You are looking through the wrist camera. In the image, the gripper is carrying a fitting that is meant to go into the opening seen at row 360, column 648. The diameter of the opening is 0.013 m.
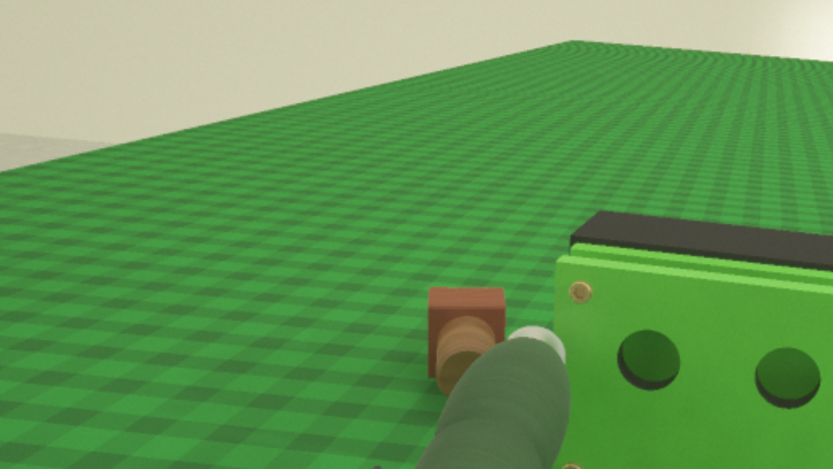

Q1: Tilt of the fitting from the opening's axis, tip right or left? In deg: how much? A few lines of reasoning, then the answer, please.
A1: Tip at (534, 354)
30 mm back along its center line: (507, 417)
If it were straight, that would be at (482, 414)
The difference has a component of 24.8 px right
At about 5.64 px/mm, that's 24.8 / 5.64 = 4.4 mm
Its rear end leans asin(4.4 / 30) = 8° that way, so its tip points left
Final answer: 8 deg left
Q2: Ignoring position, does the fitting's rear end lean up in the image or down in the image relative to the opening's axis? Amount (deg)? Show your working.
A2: Tip at (534, 354)
30 mm back along its center line: (507, 417)
If it were straight, that would be at (482, 414)
The difference has a component of 2.1 px down in the image
At about 5.43 px/mm, that's 2.1 / 5.43 = 0.4 mm
Its rear end leans asin(0.4 / 30) = 1° that way, so its tip points up in the image
Final answer: 1 deg down
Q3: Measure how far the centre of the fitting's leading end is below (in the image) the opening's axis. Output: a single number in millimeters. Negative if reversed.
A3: -1.5
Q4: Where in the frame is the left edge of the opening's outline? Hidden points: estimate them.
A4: (616, 358)
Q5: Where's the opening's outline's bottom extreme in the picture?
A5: (648, 390)
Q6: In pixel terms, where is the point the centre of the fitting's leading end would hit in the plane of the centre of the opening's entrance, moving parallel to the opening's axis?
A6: (541, 347)
